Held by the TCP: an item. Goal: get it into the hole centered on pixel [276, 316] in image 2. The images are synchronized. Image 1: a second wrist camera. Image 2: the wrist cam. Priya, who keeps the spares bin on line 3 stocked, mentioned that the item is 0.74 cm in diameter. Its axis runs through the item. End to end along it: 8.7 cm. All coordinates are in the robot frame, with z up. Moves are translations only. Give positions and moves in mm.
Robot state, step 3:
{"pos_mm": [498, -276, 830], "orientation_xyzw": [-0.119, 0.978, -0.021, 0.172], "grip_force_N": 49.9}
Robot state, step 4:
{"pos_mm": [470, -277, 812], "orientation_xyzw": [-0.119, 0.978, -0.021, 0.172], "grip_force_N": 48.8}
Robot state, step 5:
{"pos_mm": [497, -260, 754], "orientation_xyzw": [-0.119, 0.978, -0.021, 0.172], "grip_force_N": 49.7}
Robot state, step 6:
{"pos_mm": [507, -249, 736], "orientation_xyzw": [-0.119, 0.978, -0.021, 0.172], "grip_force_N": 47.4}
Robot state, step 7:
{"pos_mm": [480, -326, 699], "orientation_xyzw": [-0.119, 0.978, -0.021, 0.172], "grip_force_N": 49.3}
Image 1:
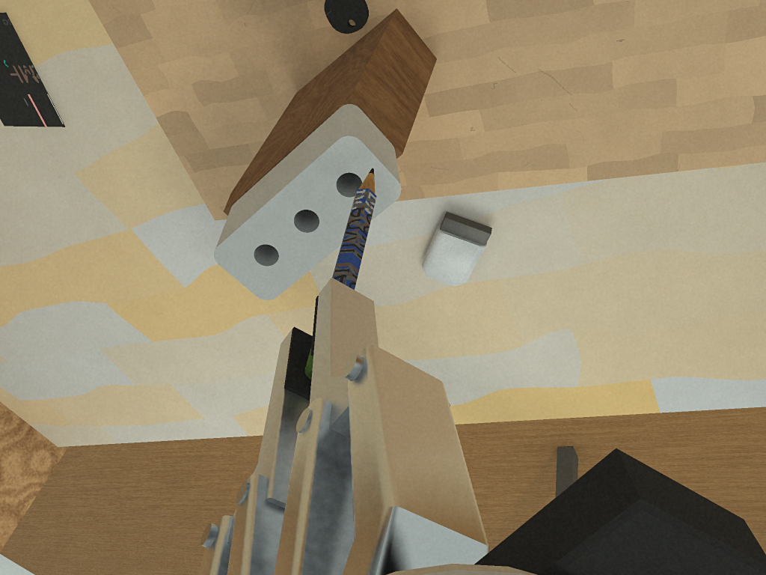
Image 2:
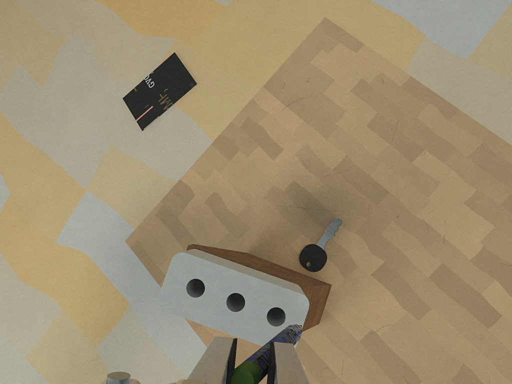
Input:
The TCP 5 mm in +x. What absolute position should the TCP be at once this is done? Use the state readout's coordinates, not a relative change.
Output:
[485, -326, 699]

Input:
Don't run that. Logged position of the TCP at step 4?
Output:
[470, -277, 812]
